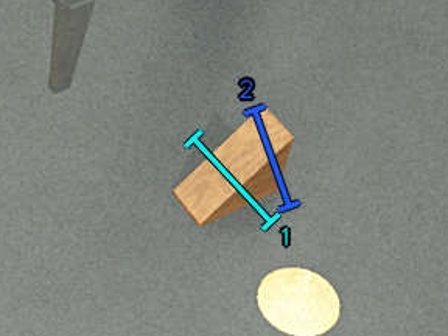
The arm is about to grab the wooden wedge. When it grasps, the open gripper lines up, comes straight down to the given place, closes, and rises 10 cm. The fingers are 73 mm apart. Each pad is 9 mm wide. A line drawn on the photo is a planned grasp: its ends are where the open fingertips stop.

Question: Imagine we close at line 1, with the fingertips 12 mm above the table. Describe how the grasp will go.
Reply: It's held firmly, and lifts cleanly.
